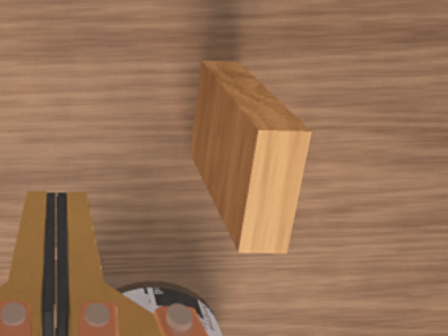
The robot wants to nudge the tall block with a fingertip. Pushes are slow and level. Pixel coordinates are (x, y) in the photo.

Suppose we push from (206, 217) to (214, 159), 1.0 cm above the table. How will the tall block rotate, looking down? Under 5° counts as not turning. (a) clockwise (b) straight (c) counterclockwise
b
